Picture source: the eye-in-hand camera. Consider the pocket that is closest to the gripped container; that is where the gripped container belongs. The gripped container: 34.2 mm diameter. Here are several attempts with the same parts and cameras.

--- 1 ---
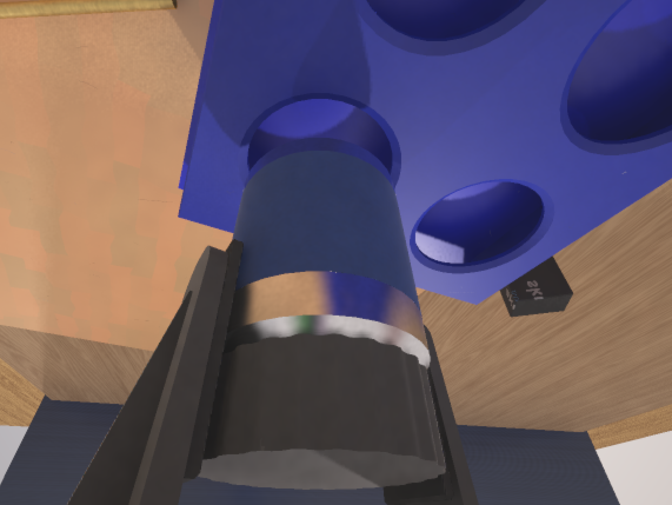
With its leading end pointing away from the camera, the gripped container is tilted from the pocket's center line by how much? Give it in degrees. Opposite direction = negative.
0
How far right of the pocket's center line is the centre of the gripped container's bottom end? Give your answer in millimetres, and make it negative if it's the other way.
-0.2
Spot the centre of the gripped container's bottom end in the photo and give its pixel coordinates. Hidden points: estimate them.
(319,198)
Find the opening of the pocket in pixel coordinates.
(319,172)
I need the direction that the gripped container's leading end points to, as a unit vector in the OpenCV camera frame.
[0.00, -0.77, 0.64]

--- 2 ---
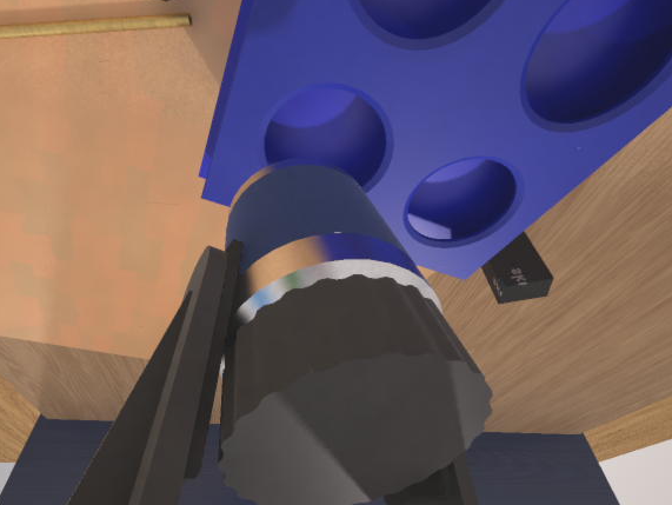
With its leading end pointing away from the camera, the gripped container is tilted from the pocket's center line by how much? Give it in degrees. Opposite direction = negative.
13
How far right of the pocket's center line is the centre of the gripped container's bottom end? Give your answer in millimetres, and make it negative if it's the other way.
-7.8
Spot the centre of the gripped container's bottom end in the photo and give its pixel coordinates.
(299,223)
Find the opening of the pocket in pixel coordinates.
(325,153)
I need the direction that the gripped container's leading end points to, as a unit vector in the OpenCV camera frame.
[-0.18, -0.55, 0.82]
